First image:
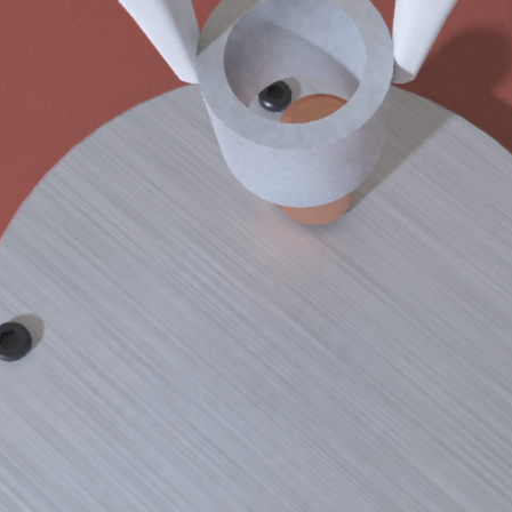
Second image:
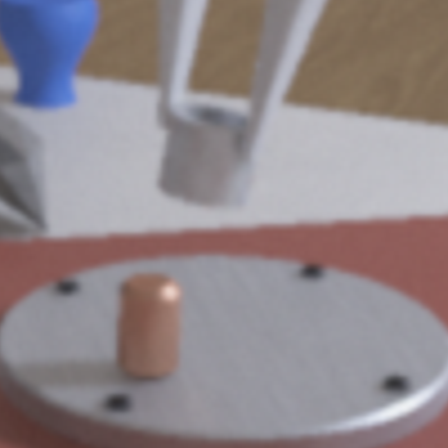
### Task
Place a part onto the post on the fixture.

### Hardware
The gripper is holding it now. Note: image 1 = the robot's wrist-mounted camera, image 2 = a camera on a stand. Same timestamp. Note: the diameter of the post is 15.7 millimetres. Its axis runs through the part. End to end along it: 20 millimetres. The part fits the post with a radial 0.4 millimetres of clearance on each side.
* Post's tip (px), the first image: [325, 126]
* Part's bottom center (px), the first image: [301, 129]
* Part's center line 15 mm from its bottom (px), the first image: [296, 78]
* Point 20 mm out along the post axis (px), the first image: [339, 53]
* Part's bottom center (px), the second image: [202, 193]
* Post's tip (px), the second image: [149, 281]
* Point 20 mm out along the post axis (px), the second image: [150, 205]
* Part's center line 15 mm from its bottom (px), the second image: [214, 136]
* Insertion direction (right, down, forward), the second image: [0.02, 0.94, 0.34]
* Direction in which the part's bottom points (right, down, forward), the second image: [-0.15, 0.93, 0.32]
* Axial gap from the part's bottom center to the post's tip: 20.7 mm
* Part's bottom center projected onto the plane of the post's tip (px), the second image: [200, 271]
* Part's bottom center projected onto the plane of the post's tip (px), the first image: [291, 197]
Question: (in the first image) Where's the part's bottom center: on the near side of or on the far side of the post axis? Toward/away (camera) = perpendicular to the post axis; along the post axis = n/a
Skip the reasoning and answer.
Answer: Near side
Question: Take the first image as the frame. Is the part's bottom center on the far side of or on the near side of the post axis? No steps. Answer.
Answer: Near side
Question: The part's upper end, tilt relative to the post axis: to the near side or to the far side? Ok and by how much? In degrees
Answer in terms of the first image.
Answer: 8 deg to the near side
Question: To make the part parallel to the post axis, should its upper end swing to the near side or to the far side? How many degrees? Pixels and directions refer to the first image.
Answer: 8 deg to the far side
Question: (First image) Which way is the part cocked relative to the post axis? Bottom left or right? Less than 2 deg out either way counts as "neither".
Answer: Right
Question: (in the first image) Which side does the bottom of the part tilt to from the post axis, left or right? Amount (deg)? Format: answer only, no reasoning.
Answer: 6 deg right
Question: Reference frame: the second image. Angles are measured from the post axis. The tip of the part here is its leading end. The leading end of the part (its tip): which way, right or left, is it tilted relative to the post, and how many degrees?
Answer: Left, 10°
